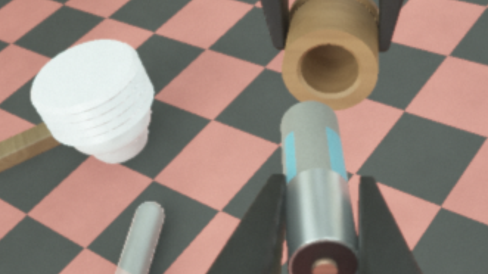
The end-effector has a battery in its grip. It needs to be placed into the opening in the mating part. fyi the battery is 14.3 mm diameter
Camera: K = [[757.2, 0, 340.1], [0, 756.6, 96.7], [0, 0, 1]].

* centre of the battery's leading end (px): [309, 124]
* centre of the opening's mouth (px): [329, 71]
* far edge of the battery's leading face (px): [307, 148]
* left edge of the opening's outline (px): [300, 68]
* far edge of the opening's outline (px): [326, 95]
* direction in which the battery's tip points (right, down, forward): [-0.09, -0.52, 0.85]
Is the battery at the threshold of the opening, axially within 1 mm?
no
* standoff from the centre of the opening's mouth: 29.9 mm
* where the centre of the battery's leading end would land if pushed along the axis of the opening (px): [318, 61]
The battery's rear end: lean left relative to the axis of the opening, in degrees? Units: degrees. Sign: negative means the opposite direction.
-7.5
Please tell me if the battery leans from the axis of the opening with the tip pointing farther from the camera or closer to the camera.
farther
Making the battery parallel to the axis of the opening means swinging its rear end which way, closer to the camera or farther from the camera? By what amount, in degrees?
farther, 4.1 degrees
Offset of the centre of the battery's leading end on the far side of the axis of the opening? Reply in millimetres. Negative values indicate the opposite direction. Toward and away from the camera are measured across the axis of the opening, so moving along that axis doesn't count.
-3.0
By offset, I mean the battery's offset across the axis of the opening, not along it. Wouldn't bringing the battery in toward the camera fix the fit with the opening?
No
